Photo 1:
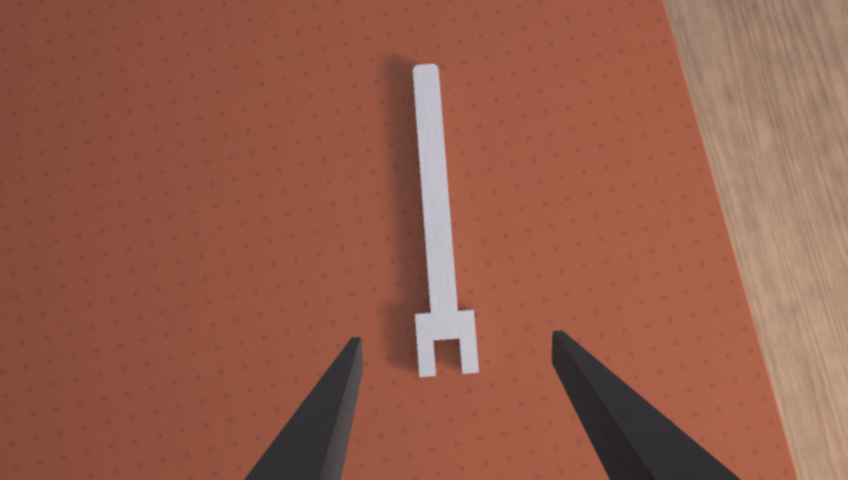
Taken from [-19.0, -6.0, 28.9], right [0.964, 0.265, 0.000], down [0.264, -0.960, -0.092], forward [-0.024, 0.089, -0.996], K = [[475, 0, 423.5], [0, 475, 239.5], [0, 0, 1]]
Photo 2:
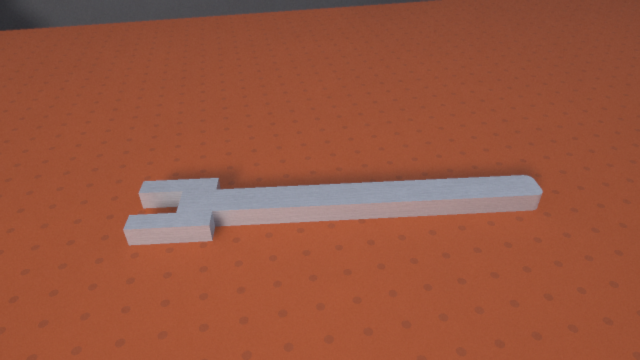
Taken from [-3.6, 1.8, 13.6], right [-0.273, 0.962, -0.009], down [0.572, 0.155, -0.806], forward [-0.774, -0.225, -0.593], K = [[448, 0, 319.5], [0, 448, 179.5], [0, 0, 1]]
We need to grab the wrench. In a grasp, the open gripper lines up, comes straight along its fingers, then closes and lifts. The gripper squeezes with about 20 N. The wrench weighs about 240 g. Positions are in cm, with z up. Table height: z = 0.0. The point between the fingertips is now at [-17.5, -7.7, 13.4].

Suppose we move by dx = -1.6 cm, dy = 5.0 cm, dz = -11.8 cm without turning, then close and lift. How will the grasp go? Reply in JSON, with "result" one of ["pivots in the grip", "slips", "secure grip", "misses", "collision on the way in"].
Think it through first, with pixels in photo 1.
Open fingertips: [386, 230] and [491, 227]
Their height above the table: 1.5 cm
Way in: clear.
Between the pads: nothing. They close 0.4 cm short of it.
Answer: {"result": "misses"}

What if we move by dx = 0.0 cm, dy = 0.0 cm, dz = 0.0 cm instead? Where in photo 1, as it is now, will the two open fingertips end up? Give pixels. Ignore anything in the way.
[362, 351] and [551, 345]

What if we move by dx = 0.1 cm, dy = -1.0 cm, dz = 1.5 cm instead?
[347, 394] and [558, 388]

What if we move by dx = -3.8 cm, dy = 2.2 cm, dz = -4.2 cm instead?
[302, 261] and [448, 256]

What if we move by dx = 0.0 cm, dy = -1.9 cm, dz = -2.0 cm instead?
[355, 394] and [524, 389]

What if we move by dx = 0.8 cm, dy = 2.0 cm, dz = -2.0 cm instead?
[404, 297] and [570, 292]

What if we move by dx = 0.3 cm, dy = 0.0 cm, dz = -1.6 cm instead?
[377, 348] and [549, 342]

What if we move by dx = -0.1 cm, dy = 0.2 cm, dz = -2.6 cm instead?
[369, 334] and [531, 329]
